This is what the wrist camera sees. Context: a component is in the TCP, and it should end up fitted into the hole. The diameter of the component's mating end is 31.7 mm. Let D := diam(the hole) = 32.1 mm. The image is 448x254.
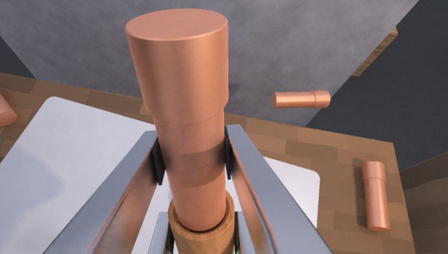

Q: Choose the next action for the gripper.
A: It's lined up and straight, so guide it straight in.
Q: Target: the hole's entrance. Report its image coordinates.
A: (201, 207)
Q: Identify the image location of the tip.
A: (201, 207)
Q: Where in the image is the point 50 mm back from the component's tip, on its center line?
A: (193, 151)
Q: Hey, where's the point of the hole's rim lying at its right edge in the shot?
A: (225, 203)
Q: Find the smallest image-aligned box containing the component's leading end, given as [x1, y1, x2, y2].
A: [176, 187, 225, 230]
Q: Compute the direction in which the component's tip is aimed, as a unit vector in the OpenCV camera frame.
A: [0.02, 0.77, 0.63]
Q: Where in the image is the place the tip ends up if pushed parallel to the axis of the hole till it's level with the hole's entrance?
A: (201, 207)
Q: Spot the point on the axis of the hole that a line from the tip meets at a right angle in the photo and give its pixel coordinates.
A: (201, 207)
